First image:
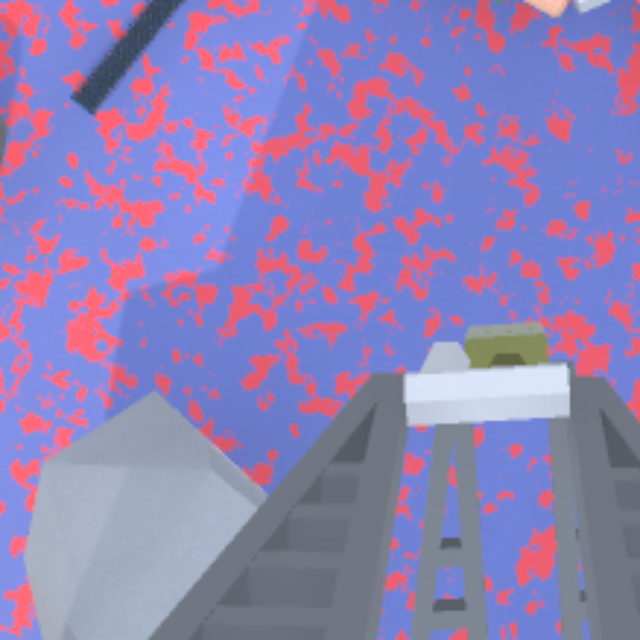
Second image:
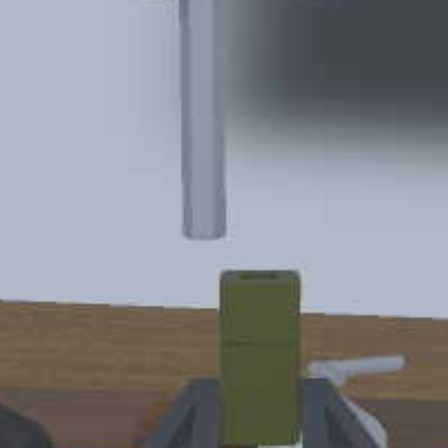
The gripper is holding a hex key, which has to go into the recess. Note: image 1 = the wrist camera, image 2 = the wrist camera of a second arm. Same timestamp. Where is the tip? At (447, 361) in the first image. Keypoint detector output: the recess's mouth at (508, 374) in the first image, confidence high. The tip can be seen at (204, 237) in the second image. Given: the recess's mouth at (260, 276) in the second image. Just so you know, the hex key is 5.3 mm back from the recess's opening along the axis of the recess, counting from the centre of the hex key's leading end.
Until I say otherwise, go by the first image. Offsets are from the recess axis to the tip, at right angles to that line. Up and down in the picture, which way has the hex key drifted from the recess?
Up
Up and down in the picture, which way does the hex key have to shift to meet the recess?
Down
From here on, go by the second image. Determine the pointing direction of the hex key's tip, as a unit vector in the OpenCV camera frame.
[0.00, 0.98, 0.21]
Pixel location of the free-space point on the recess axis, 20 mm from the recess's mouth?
(260, 135)
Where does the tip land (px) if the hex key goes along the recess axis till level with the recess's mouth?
(204, 273)
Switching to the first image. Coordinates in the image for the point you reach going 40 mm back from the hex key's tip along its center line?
(436, 396)
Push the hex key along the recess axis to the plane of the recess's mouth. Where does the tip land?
(448, 358)
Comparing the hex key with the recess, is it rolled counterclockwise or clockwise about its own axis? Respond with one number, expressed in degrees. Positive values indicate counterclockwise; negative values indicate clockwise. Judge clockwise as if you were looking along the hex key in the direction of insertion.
0
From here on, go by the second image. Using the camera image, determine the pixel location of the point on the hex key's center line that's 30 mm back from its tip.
(202, 24)
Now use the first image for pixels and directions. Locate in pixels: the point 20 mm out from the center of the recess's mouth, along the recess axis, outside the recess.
(509, 390)
